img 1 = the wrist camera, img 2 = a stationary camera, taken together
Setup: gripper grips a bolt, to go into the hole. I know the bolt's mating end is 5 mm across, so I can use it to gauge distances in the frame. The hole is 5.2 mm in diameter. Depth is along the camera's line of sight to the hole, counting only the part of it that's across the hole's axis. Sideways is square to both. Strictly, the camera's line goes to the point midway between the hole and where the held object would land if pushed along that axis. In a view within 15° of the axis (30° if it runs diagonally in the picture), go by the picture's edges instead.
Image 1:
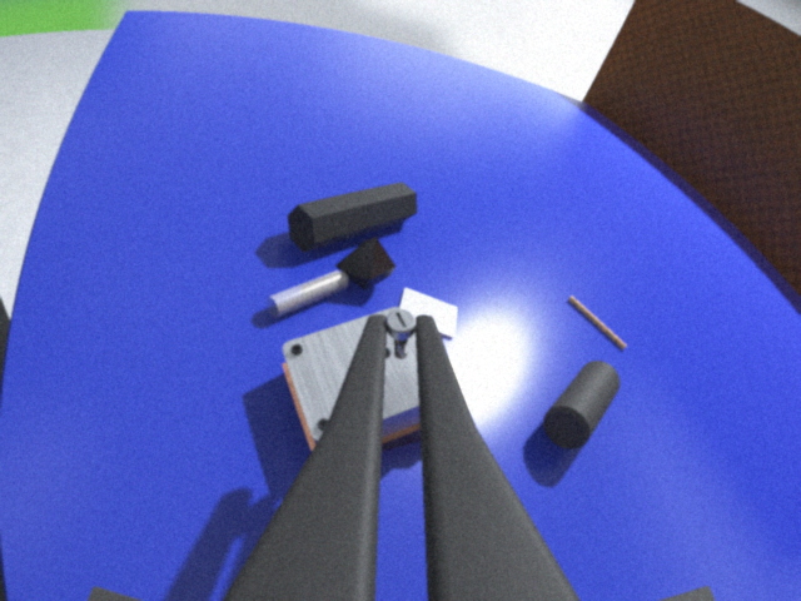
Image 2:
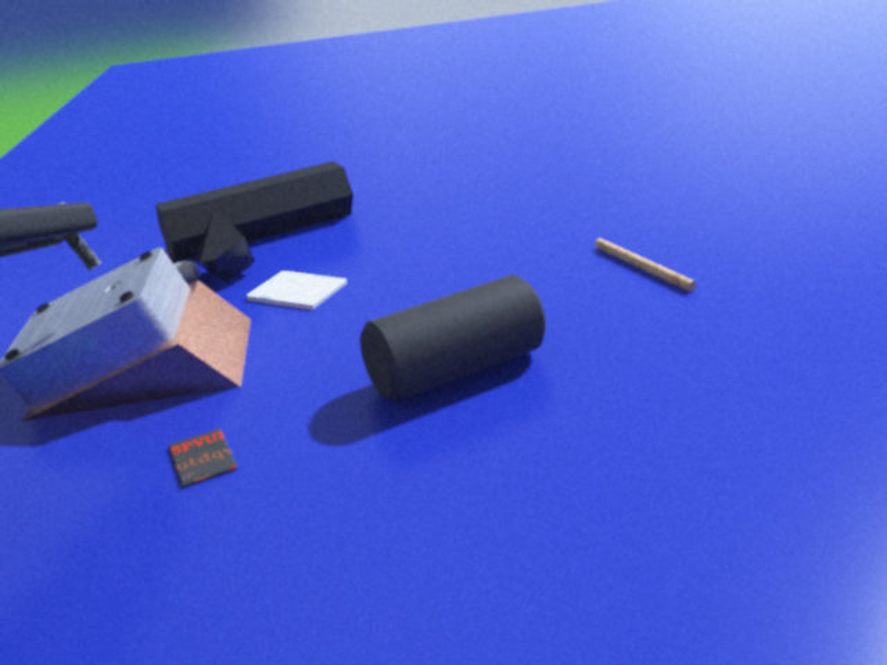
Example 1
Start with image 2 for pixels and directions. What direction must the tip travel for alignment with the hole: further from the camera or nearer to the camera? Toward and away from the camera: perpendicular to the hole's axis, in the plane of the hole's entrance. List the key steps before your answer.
Image 2: tip at (95, 266), hole at (113, 286)
Image 1: tip at (400, 354), hole at (383, 352)
Let g be the gap along the axis, d the offset away from image 2's camera, and s the offset to the right in image 2
s ≈ -0.7 mm
In image 2 it looks 8.2 mm out along the axis: 0.97 g + 0.24 d = 8.2
In image 1 it looks 6.4 mm across the axis (right is positive): -0.71 d + 0.71 s = 6.4
Solving: g = 10.9 mm, d = -9.7 mm
=> further
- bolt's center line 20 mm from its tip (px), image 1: (401, 322)
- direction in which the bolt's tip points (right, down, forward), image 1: [0.00, 0.61, 0.79]
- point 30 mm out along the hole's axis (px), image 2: (56, 209)
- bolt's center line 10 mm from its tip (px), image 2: (74, 240)
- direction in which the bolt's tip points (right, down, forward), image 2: [0.45, 0.76, 0.47]
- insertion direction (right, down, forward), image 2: [0.42, 0.78, 0.46]
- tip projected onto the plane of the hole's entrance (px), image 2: (115, 293)
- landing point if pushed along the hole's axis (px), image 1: (400, 369)
